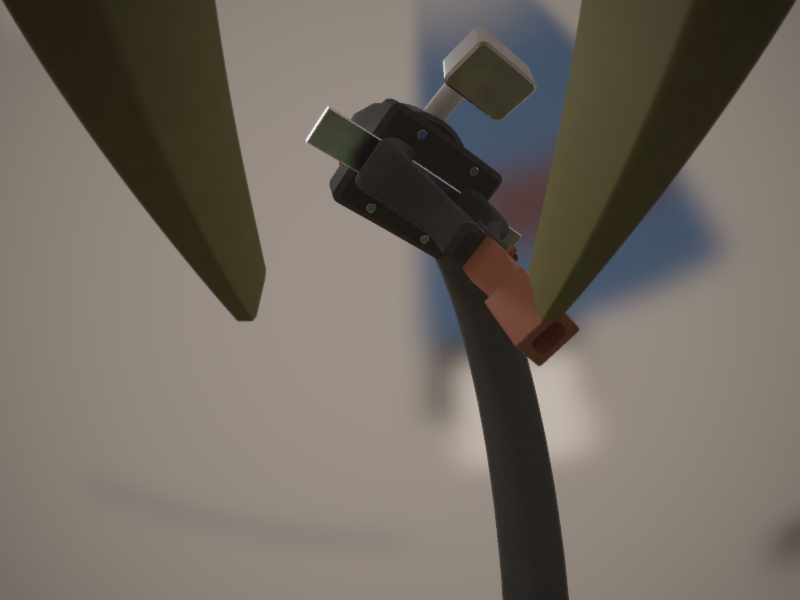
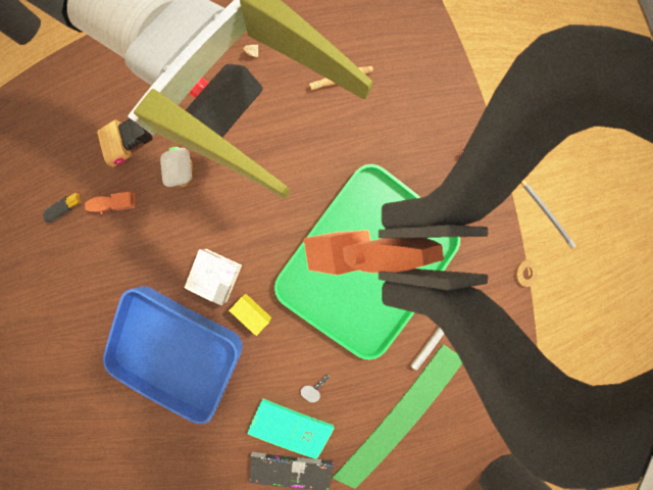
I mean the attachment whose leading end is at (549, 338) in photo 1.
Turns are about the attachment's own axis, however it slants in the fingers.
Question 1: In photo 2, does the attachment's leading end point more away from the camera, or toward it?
away
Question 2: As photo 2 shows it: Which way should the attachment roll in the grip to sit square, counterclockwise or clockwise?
clockwise
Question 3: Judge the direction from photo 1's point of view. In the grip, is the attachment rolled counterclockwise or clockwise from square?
clockwise
